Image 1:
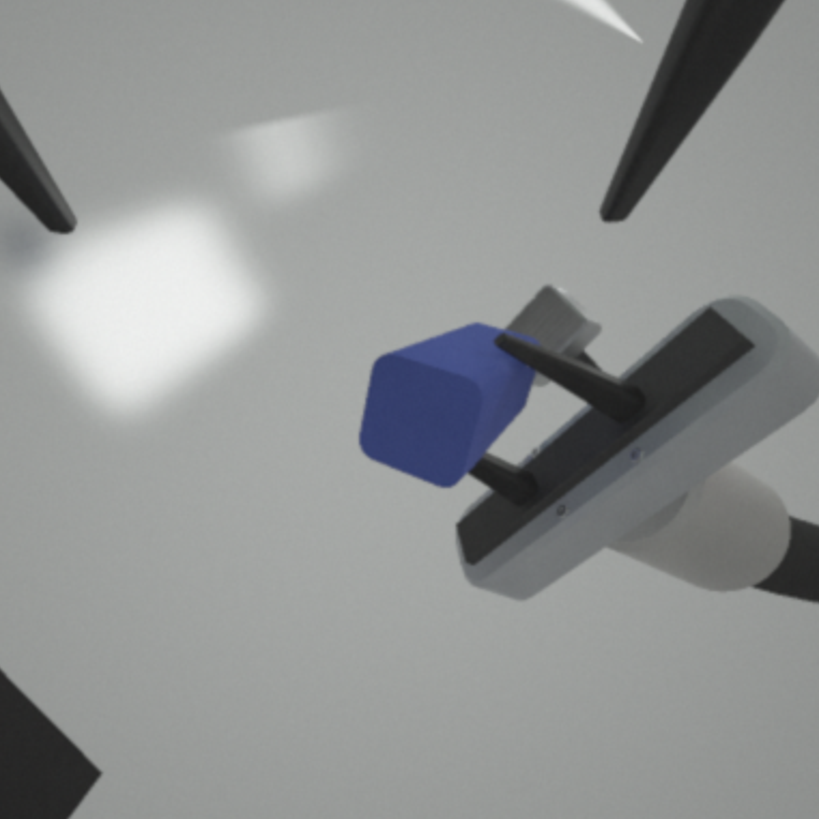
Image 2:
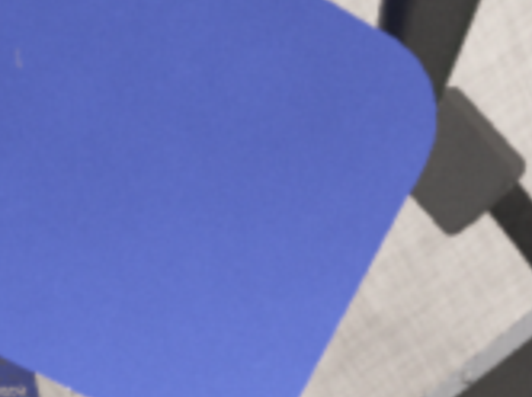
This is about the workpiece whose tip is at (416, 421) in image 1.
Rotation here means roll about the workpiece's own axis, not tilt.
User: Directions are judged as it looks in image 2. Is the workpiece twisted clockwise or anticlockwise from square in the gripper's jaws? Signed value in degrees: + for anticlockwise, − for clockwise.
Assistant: -28
